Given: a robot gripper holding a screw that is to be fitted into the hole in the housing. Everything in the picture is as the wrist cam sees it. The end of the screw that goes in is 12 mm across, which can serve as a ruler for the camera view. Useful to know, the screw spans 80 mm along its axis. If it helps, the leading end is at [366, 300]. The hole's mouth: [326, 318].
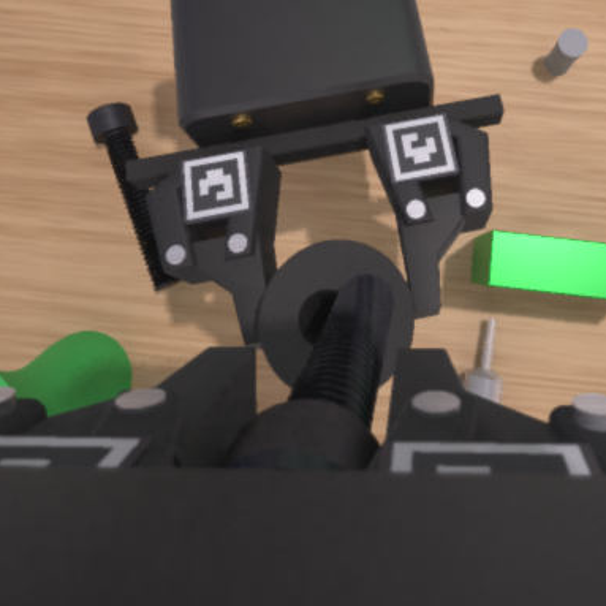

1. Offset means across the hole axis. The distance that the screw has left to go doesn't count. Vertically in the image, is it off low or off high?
High
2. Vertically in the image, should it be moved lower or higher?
Lower
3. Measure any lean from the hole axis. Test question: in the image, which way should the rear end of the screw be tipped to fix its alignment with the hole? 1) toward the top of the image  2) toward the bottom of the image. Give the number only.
1
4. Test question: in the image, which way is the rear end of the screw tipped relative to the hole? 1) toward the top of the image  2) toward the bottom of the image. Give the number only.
2
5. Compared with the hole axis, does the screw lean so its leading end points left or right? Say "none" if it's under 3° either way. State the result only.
none
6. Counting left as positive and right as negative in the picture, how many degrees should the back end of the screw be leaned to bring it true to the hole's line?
-2°
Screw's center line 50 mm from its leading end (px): [331, 406]
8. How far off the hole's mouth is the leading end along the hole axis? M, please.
Can't tell exactly from nearly end-on: probably 0.0000 to 0.0160 m. A look from the side would settle it.
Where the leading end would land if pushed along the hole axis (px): [367, 301]
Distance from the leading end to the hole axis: 0.0095 m
